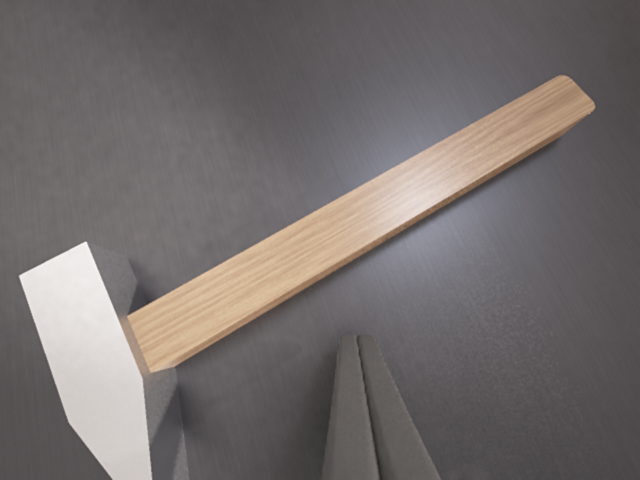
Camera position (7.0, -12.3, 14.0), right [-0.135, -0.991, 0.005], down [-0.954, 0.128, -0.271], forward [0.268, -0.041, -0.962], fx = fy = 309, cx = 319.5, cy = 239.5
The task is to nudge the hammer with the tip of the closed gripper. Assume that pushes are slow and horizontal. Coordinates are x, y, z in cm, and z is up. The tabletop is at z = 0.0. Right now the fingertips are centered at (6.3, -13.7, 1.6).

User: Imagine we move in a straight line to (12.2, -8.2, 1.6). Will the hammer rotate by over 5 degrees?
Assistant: Yes.

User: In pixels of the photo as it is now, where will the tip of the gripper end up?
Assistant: (206, 214)

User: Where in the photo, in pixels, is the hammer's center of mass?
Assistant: (152, 331)

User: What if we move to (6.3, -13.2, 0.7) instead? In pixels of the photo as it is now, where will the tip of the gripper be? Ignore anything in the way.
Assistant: (342, 339)

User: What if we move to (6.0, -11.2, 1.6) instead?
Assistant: (293, 358)

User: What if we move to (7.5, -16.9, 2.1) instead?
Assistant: (436, 295)
